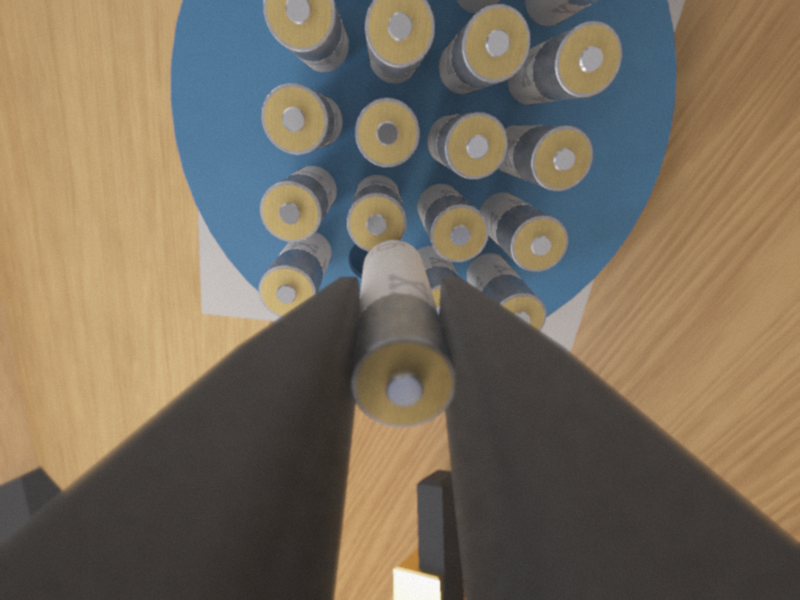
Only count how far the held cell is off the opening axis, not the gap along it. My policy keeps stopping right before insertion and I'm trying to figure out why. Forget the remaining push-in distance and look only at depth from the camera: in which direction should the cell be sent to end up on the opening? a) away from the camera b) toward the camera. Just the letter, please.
a

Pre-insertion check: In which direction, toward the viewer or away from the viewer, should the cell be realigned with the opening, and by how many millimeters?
Away from the viewer, 10.2 mm

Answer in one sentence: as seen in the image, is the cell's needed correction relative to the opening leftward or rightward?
Its needed correction is leftward.

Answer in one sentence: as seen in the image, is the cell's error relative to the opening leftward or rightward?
Its error is rightward.
